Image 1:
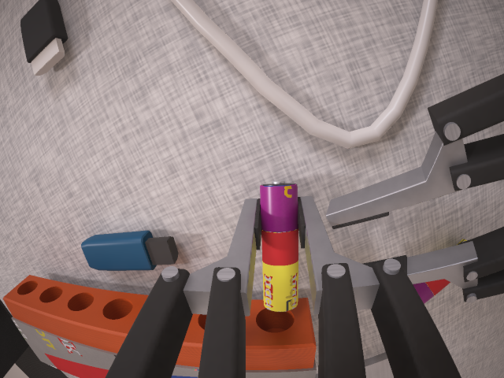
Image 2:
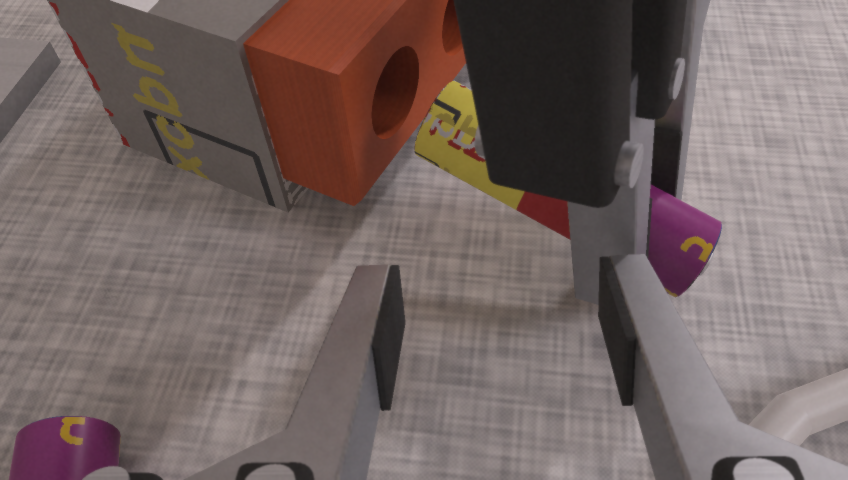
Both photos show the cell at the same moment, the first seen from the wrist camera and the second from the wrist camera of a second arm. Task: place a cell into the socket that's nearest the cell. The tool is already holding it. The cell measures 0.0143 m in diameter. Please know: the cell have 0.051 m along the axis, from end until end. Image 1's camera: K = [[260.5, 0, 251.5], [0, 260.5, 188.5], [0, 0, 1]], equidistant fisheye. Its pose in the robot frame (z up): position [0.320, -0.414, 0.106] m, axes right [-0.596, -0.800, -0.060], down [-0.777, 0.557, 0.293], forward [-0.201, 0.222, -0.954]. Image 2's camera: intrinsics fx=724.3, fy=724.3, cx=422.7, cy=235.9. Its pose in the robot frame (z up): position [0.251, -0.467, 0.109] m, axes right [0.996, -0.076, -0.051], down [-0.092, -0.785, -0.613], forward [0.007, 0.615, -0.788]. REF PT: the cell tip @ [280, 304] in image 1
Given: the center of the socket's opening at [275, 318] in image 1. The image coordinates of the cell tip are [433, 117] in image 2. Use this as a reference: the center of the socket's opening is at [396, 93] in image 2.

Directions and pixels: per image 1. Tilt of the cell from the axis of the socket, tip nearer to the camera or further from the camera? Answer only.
nearer

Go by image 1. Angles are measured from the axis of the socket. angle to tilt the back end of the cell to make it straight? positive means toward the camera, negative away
+13°

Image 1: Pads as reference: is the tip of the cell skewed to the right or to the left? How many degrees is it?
left, 1 degree

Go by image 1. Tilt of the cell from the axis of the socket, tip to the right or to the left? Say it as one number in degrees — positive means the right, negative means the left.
-1

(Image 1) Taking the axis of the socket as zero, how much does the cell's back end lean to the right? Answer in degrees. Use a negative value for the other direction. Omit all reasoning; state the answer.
1
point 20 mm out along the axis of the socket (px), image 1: [274, 284]
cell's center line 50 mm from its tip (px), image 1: [278, 184]
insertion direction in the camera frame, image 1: [0.07, 0.95, 0.29]
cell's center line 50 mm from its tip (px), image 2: [698, 260]
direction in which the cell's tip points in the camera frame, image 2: [-0.86, -0.49, 0.14]
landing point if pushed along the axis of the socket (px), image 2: [389, 102]
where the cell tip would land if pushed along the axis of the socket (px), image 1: [280, 318]
